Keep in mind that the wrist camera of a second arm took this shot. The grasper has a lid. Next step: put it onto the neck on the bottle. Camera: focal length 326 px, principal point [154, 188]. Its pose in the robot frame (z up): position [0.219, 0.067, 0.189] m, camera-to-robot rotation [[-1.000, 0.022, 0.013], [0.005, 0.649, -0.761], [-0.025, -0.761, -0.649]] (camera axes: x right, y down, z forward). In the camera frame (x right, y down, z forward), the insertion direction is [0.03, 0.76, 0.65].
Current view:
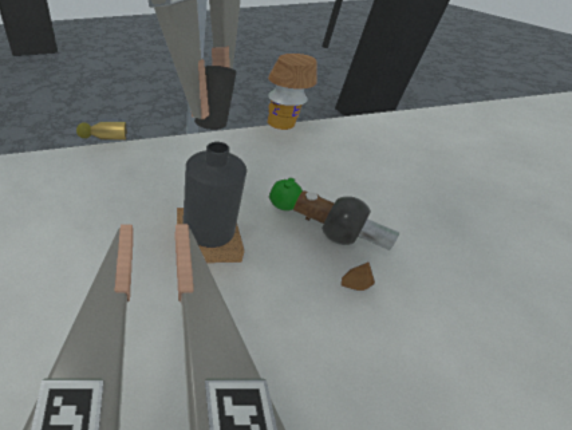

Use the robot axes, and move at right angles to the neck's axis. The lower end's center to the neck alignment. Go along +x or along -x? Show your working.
Move right ≈ 5.9 mm, along [-0.98, 0.20, 0.00]
Move to the far side ≈ -1.2 mm, along [-0.20, -0.98, 0.00]
x: 5.9 × -0.98 + -1.2 × -0.2 = -5.5 mm
Answer: -x

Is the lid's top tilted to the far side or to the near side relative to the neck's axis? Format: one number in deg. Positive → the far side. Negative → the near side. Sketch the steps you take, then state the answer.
Lower end at [210, 122]
20 mm back along its center line: [215, 87]
If it were straight, that would be at [213, 89]
The difference has a component of 1.4 px to the far side
At about 0.79 px/mm, that's 1.4 / 0.79 = 1.8 mm
Its top leans asin(1.8 / 20) = 5° that way, so its lower end points to the near side
Answer: 5

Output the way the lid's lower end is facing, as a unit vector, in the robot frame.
[0.07, 0.08, -0.99]

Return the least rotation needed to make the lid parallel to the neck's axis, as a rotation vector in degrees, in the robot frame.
[-5, 4, 0]

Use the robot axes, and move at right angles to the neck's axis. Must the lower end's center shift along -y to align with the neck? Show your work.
Move right ≈ 5.9 mm, along [-0.98, 0.20, 0.00]
Move to the far side ≈ -1.2 mm, along [-0.20, -0.98, 0.00]
y: 5.9 × 0.2 + -1.2 × -0.98 = 2.4 mm
Answer: No

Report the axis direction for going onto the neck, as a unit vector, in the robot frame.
[0.00, 0.00, -1.00]

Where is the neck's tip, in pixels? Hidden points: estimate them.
[218, 147]

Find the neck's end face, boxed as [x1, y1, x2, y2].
[206, 141, 230, 154]

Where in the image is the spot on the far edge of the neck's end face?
[218, 141]

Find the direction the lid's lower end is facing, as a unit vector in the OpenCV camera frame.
[-0.04, 0.81, 0.58]

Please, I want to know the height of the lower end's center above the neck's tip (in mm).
15.1

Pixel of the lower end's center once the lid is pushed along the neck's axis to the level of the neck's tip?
[208, 145]
